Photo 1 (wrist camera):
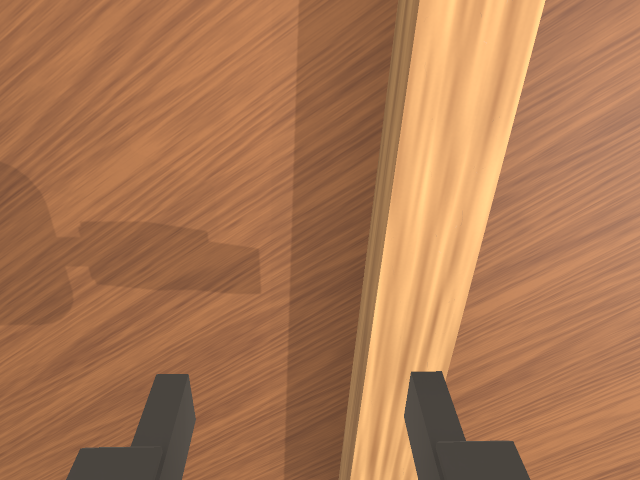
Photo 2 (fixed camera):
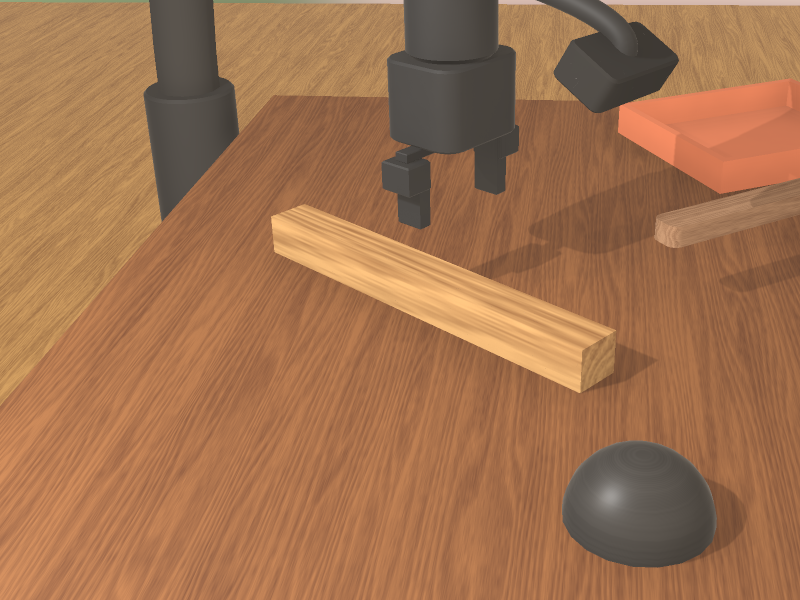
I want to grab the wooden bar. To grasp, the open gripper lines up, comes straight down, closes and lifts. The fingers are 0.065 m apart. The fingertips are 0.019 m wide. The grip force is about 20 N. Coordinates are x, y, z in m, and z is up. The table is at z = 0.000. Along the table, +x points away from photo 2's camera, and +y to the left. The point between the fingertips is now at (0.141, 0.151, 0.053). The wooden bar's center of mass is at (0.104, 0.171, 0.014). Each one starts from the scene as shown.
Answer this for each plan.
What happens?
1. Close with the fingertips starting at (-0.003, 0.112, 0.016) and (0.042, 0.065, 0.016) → It's held firmly, and lifts cleanly.
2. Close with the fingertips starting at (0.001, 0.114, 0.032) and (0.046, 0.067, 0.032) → The fingers miss it, and close on air.
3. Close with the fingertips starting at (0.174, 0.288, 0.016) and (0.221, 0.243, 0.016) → It's held firmly, and lifts cleanly.
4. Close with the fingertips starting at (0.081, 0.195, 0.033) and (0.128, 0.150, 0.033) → The fingers miss it, and close on air.
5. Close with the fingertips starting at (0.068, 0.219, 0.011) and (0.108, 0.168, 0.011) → A finger hits the wooden bar on the way in.
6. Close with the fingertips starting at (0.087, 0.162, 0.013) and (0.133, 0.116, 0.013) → A finger hits the wooden bar on the way in.
